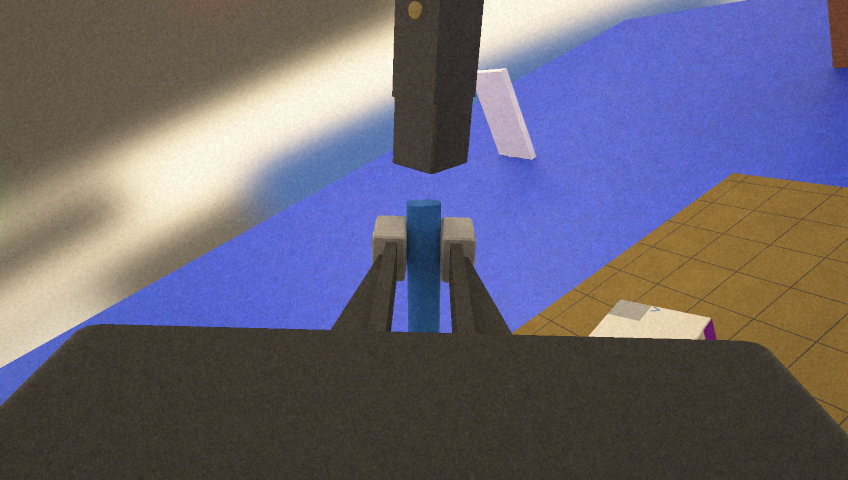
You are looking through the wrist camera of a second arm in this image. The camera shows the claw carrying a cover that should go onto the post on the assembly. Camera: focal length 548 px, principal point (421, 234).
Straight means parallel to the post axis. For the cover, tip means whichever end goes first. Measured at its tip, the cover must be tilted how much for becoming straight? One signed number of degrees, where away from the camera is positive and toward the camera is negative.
-5°
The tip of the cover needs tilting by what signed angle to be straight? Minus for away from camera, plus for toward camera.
+5°
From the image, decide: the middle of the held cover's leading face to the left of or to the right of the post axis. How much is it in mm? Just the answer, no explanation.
2 mm right
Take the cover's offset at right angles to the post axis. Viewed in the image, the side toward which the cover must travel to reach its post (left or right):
Left
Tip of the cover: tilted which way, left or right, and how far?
3° to the left
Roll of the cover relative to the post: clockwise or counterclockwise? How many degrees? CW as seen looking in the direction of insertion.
39° counterclockwise
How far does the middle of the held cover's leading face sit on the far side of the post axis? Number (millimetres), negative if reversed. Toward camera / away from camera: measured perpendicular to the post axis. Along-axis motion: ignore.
-2
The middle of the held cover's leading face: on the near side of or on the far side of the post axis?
Near side
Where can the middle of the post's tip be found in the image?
(423, 202)
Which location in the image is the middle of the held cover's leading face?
(430, 162)
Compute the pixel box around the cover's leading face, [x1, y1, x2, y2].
[390, 152, 468, 175]
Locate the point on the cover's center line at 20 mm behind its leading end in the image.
(435, 87)
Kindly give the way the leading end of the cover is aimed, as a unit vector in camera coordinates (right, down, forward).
[-0.05, 0.91, 0.41]
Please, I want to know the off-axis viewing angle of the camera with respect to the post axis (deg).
75
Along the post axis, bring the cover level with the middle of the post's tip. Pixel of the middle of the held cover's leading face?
(430, 204)
